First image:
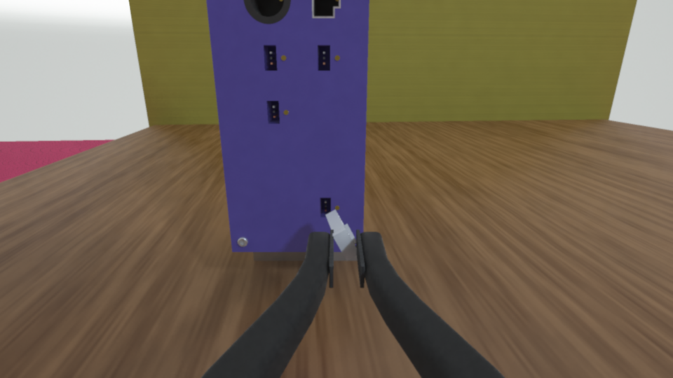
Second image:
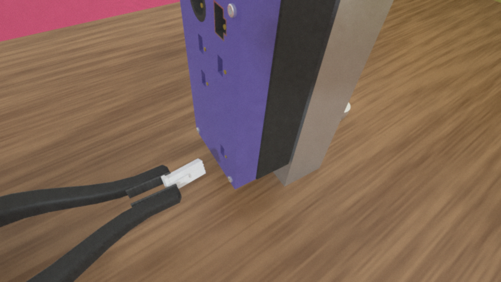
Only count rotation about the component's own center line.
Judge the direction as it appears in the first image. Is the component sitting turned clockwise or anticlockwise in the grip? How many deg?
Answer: anticlockwise, 27°
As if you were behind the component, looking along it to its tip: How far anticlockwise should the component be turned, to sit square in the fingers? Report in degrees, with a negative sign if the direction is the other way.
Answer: -27
